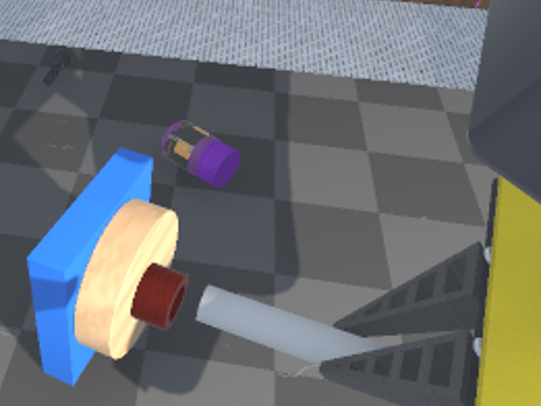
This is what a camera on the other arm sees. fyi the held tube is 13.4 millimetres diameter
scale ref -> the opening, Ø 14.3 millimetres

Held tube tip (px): [202, 302]
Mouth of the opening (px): [176, 303]
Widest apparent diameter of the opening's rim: 40 px
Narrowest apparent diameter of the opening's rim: 7 px
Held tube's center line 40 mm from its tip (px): [316, 342]
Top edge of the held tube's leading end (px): [209, 285]
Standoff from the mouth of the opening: 8.5 mm
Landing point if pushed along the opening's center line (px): [180, 294]
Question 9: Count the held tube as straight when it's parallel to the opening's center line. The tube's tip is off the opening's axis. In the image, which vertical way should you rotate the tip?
Up
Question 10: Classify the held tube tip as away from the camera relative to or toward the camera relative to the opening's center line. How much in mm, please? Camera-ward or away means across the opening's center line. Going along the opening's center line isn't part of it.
Unclear from this view: somewhere between 4.0 mm toward and 14.0 mm away. I'd look again from closer, or from another side.
